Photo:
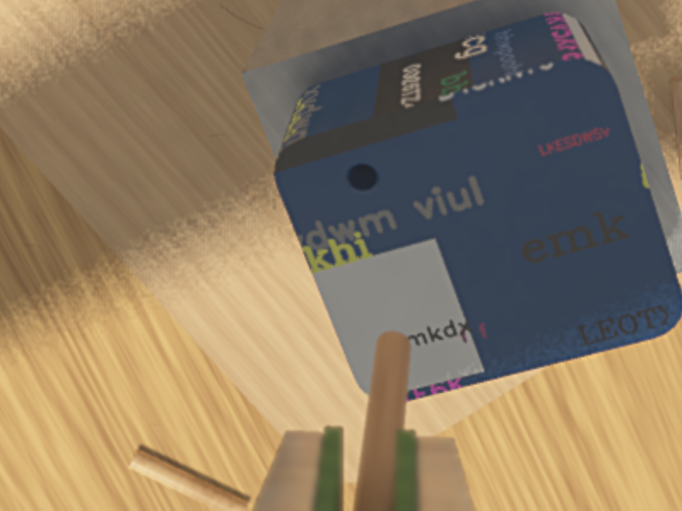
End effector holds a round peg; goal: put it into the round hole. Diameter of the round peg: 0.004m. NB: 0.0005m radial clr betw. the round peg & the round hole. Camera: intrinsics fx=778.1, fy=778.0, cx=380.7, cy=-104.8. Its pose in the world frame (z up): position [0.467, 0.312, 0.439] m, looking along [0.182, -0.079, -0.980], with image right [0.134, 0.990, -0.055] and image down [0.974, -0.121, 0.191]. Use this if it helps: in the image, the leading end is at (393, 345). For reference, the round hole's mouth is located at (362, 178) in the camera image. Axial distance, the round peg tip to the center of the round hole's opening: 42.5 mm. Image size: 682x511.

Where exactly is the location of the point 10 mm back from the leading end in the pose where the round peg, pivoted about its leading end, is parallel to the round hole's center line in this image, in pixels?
(389, 420)

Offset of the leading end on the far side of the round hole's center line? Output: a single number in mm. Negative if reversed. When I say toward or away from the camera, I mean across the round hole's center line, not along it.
-5.4

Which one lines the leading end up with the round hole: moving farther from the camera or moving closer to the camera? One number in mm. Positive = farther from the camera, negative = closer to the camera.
5.4

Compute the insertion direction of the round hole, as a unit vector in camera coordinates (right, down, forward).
[0.05, -0.19, 0.98]

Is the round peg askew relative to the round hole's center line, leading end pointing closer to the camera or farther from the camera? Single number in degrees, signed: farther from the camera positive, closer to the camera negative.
-2

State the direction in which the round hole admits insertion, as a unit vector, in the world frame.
[0.00, 0.00, -1.00]

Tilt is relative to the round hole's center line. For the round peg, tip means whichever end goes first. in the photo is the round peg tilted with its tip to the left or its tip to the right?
right

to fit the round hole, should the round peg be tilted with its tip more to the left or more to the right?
left

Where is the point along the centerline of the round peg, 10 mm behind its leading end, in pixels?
(385, 422)

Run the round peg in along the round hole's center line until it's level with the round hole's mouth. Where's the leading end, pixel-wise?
(403, 154)

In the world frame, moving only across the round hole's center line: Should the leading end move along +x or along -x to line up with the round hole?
+x

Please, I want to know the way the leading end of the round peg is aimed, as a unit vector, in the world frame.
[-0.02, 0.05, -1.00]

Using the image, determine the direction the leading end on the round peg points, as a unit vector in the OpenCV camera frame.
[0.10, -0.22, 0.97]

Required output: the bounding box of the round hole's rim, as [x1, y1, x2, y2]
[347, 165, 377, 192]

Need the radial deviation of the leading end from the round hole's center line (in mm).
8.4
